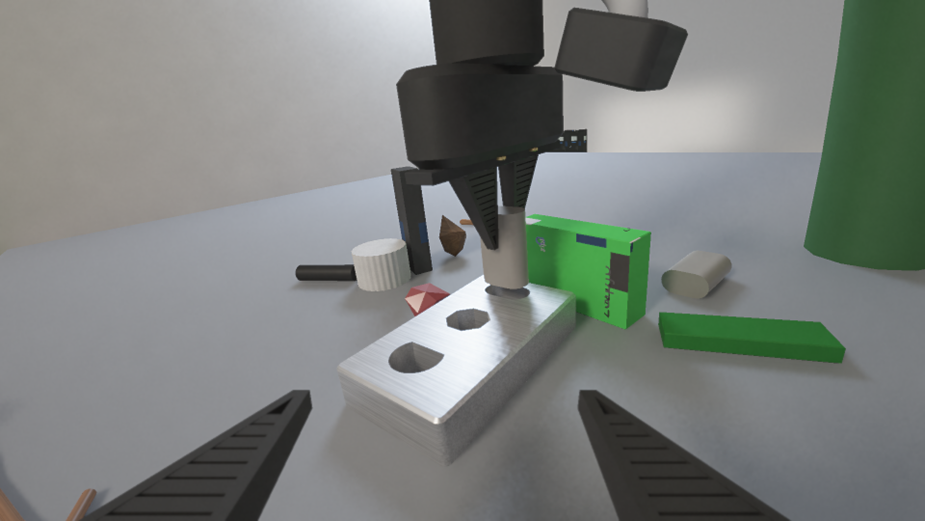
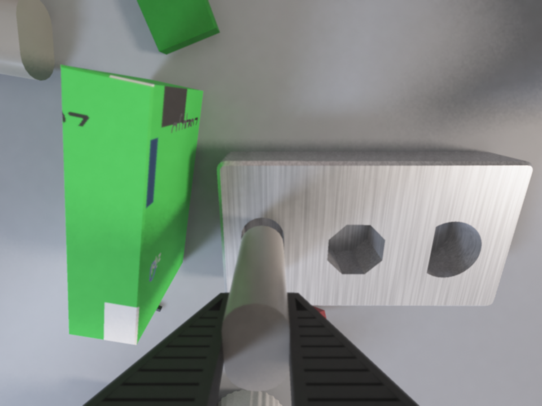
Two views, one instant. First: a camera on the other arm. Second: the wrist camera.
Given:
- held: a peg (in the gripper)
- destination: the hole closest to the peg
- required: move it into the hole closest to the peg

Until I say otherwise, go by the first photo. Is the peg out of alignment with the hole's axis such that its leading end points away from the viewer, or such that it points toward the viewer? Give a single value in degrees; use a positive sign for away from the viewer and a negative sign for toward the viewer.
0
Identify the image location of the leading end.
[506, 281]
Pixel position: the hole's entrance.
[506, 290]
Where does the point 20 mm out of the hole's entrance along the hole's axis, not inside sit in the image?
[504, 261]
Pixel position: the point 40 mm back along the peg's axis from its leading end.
[501, 220]
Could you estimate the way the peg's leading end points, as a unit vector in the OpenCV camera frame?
[0.11, 0.93, 0.35]
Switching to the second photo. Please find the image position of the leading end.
[262, 258]
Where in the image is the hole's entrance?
[262, 250]
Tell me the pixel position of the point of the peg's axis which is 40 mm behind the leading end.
[257, 331]
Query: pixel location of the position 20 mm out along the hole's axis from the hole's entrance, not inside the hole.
[260, 276]
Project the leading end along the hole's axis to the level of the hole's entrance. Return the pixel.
[262, 250]
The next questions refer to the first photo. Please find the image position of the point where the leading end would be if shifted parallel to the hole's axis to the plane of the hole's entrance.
[506, 290]
